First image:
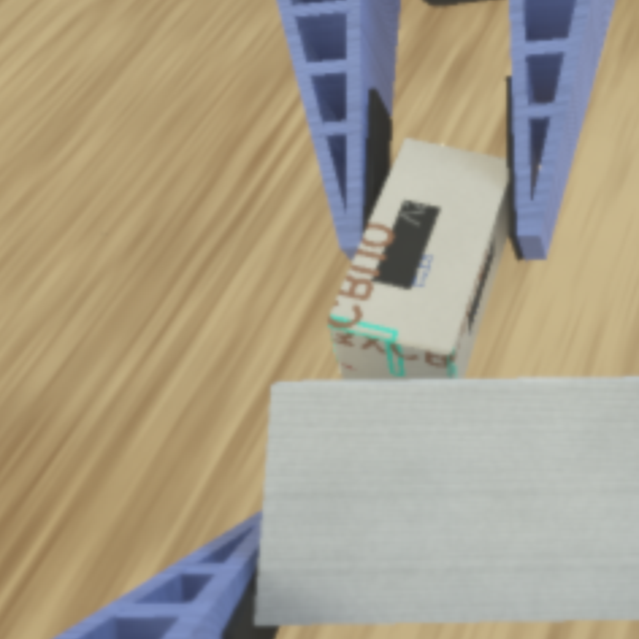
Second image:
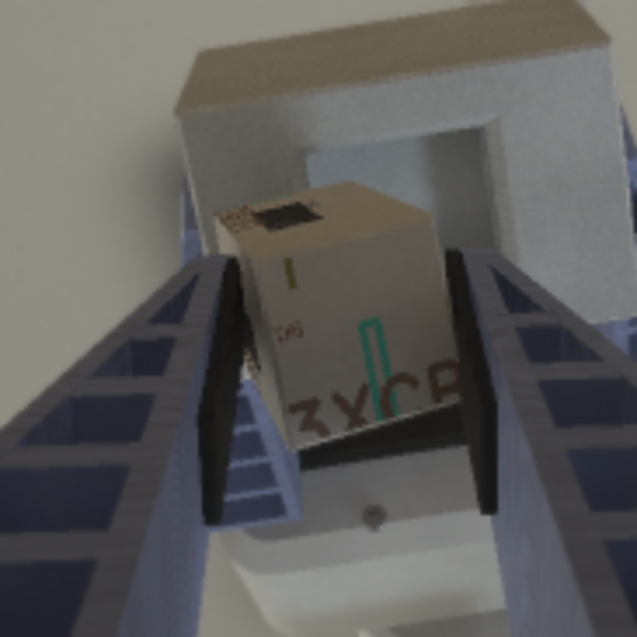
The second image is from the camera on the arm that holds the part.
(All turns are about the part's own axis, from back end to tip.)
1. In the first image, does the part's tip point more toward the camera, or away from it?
Toward
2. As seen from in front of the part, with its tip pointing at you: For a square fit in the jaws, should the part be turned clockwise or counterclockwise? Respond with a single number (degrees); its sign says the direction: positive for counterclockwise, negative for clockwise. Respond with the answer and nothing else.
10.1
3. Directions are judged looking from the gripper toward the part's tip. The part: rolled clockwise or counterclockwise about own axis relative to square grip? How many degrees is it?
Counterclockwise, 10.1 deg
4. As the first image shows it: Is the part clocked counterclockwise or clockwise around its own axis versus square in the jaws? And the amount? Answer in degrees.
Clockwise, 10.1 deg
